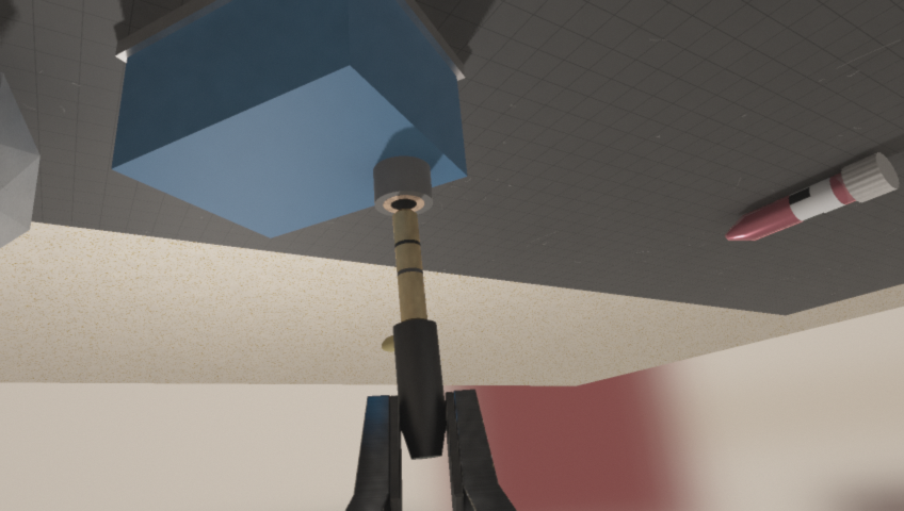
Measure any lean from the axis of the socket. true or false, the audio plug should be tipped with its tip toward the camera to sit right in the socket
true

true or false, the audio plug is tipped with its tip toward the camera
false
